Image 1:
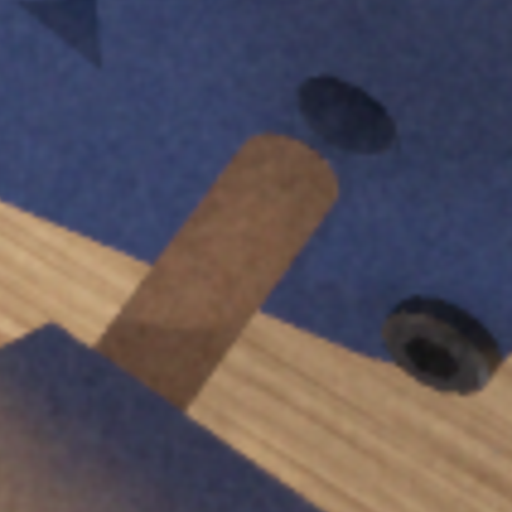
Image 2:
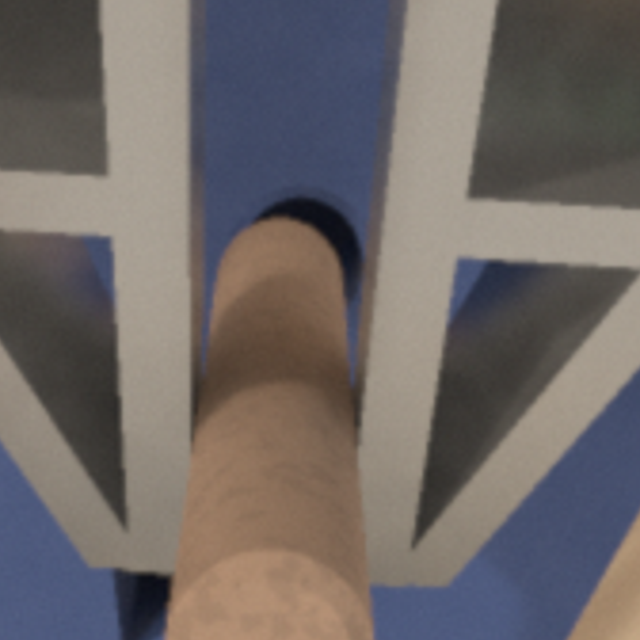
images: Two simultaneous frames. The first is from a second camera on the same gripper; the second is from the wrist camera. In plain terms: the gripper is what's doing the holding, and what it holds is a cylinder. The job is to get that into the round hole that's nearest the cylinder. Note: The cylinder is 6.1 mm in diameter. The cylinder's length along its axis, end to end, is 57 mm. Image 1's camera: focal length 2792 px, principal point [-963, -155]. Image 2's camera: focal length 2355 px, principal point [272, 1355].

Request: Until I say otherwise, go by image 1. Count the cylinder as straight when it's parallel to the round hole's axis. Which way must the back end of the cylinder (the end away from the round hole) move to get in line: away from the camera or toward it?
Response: Away from the camera
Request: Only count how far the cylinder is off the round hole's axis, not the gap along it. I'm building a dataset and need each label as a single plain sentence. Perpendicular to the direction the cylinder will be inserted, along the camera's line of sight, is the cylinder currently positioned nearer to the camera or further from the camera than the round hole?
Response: It is positioned nearer to the camera.
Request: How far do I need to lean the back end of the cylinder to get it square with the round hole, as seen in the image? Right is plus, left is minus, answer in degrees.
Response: -2°
